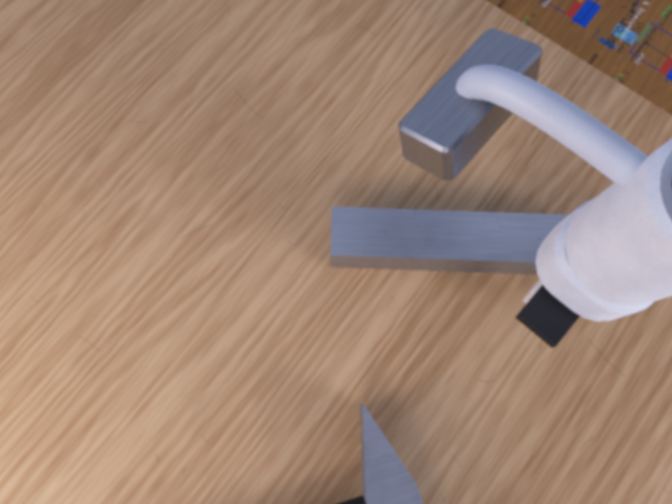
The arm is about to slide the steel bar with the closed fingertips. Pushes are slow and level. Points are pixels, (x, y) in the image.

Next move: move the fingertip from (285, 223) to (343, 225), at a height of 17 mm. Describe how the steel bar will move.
It slides along with almost no turn.
